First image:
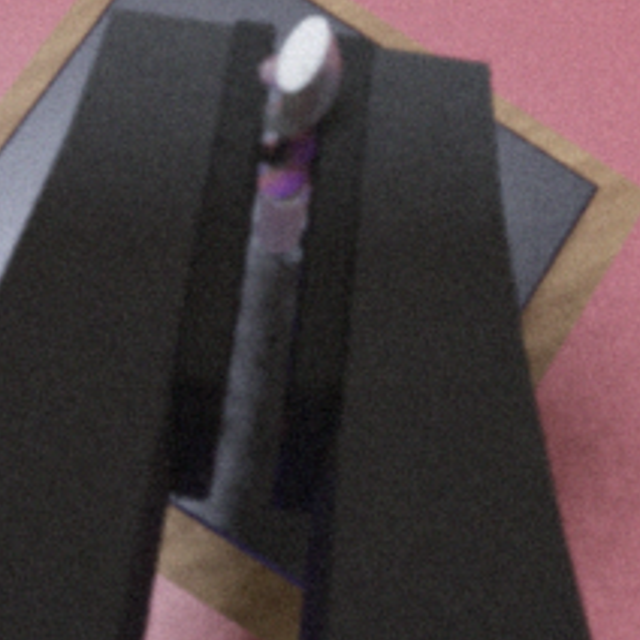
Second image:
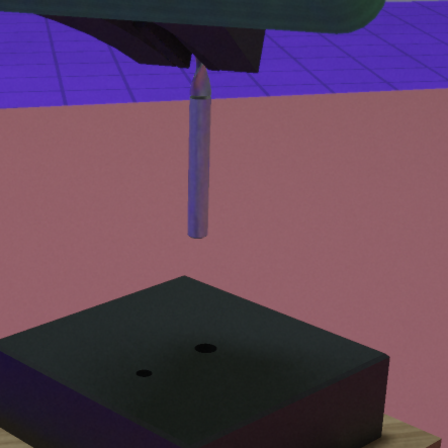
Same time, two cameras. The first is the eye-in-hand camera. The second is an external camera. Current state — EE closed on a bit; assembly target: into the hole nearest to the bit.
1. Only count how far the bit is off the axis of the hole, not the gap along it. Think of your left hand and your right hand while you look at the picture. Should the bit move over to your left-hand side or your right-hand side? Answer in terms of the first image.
It should move over to the right-hand side.

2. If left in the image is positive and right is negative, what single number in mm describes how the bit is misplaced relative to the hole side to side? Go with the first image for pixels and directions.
+1 mm

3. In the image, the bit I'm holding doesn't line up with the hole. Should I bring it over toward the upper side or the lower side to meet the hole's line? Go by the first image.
upper
